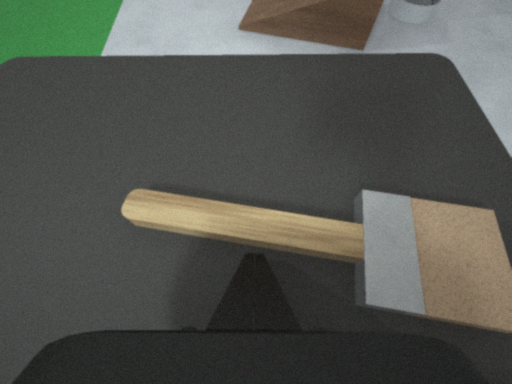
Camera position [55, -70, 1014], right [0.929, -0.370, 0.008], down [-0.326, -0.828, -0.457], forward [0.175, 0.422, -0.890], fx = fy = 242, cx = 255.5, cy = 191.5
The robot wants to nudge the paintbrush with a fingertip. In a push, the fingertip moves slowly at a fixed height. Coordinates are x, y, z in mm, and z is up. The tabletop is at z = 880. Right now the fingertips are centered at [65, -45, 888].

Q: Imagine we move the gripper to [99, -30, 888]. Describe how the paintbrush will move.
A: It slides, and turns clockwise by about 15° (seen from above).

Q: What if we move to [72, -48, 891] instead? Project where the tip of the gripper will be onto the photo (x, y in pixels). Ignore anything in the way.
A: [268, 255]

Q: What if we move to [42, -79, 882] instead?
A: [233, 348]

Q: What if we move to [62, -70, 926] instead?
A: [273, 307]

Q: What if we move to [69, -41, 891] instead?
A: [257, 246]

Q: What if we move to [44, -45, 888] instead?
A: [214, 272]
